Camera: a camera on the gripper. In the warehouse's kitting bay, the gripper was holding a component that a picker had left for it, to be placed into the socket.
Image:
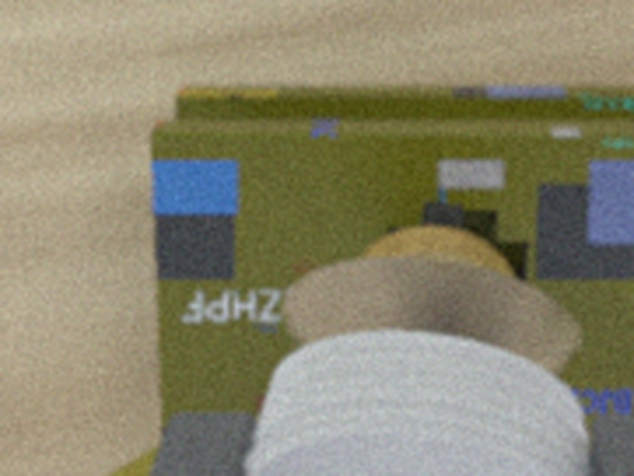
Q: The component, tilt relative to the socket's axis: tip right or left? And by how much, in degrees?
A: right, 1 degree
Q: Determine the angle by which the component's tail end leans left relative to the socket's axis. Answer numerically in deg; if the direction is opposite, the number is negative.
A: +1
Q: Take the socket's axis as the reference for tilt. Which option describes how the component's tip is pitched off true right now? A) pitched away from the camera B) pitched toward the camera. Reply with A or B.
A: A
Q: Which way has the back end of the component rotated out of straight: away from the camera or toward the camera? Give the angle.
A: Toward the camera, 3°
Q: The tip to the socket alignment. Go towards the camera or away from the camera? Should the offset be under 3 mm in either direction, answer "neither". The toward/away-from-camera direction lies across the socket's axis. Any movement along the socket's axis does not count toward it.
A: neither
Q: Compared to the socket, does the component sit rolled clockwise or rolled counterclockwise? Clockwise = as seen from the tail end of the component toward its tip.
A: clockwise
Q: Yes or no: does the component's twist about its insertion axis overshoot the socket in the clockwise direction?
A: Yes
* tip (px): x=436, y=251
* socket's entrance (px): x=473, y=262
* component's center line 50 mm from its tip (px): x=428, y=382
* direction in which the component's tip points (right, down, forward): [0.02, -0.19, 0.98]
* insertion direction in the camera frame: [0.00, -0.25, 0.97]
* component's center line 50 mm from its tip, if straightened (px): x=440, y=415
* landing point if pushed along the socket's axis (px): x=436, y=246
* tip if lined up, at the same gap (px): x=473, y=267
